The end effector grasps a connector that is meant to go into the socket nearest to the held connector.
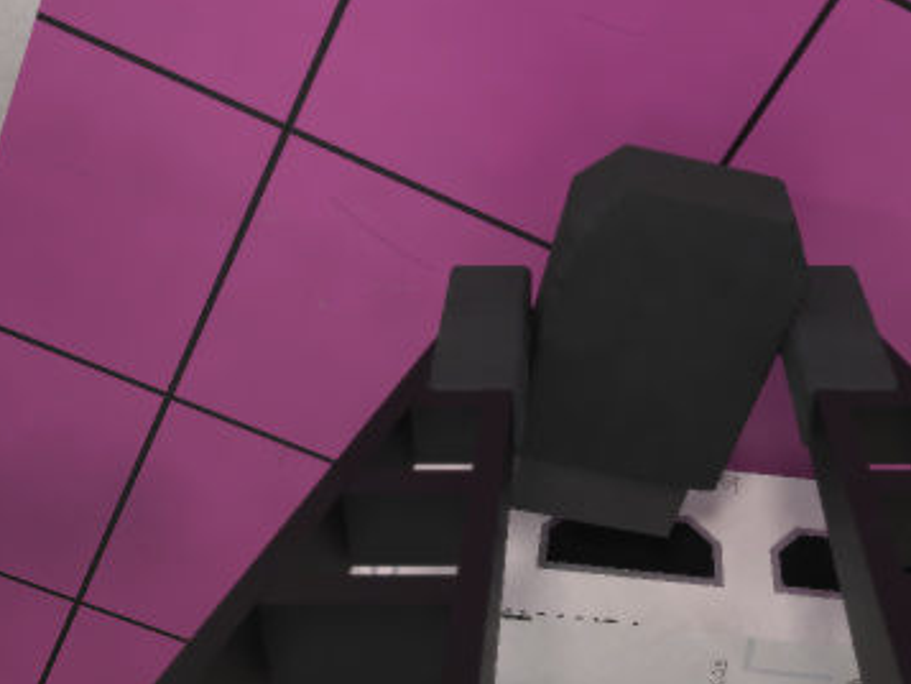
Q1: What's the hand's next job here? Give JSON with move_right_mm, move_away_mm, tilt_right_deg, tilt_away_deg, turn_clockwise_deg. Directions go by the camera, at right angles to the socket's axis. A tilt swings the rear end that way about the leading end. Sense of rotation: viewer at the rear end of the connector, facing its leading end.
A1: {"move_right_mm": 6.1, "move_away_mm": -1.5, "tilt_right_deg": -10, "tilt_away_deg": 3, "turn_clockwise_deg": 3}

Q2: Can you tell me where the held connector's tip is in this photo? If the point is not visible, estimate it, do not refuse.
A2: [587, 497]

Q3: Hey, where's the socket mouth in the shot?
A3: [631, 542]

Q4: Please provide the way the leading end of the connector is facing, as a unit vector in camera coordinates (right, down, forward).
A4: [-0.25, 0.83, 0.49]

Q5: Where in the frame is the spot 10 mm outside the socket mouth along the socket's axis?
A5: [639, 484]

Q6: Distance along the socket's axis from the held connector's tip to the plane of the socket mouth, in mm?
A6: 4.9 mm

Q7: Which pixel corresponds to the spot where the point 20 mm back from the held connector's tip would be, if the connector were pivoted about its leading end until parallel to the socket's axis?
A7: [602, 372]

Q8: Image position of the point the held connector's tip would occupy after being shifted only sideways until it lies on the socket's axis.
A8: [635, 514]

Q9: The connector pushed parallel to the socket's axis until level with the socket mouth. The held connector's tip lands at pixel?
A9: [583, 525]
